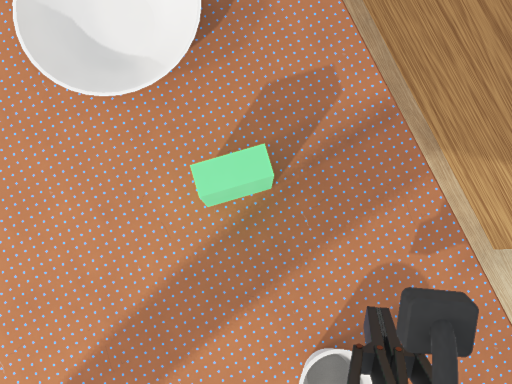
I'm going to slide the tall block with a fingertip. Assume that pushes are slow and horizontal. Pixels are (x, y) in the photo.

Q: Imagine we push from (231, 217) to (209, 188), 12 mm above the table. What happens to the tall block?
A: It slides, and turns clockwise by about 40° (seen from above).
